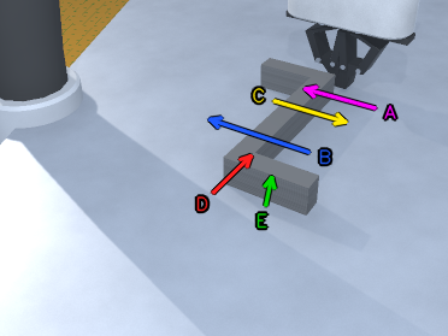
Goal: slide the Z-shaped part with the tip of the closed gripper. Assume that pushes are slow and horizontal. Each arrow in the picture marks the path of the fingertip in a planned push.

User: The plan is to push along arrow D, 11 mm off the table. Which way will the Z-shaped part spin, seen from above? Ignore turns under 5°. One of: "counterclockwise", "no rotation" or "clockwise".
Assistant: no rotation
